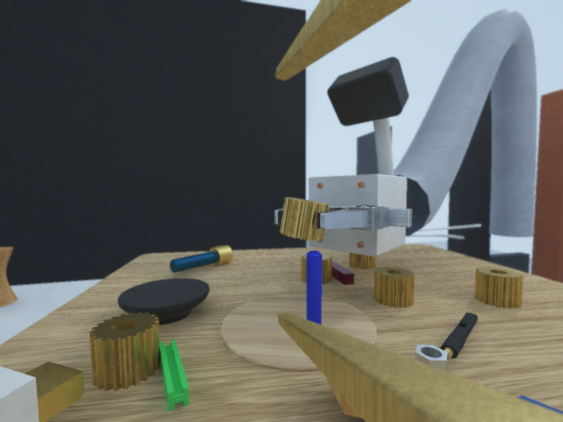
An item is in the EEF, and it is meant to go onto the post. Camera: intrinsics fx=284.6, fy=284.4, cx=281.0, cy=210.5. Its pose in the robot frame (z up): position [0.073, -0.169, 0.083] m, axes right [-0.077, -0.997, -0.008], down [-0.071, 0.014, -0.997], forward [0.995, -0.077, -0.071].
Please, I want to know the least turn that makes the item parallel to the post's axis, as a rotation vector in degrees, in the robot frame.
[-9, 2, 0]

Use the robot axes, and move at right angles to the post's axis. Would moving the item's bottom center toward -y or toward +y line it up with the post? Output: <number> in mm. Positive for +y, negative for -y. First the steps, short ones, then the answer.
Move to the right ≈ 7.4 mm, along [-0.17, -0.99, 0.00]
Move further from the camera ≈ -14.6 mm, along [0.99, -0.17, 0.00]
y: 7.4 × -0.99 + -14.6 × -0.17 = -4.8 mm
Answer: -4.8

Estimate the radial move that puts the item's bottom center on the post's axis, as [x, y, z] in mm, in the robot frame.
[-15.6, -4.9, 0.0]

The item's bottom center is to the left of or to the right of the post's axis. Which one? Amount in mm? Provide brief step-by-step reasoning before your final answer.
Bottom at (301, 235), post at (314, 251)
Gap along the axis ≈ 7.1 mm
Pushed straight on, it lands at (301, 246)
Its miss has a component of 12.3 px to the left
Scale that way ≈ 1.66 px/mm
Offset = 12.3 / 1.66 = 7.4 mm
Answer: Left, 7.4 mm

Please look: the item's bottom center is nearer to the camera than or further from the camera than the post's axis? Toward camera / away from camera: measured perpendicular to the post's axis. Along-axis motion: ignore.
Further

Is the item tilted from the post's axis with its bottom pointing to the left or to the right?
Left

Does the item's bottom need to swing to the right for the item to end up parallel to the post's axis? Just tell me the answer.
Yes

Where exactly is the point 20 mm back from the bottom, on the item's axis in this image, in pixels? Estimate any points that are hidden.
(306, 204)

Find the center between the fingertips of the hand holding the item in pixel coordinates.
(297, 219)

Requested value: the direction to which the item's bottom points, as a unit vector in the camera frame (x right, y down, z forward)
[-0.15, 0.98, 0.10]

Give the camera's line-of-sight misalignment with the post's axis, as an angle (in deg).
78°

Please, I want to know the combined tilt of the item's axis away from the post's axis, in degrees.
9°
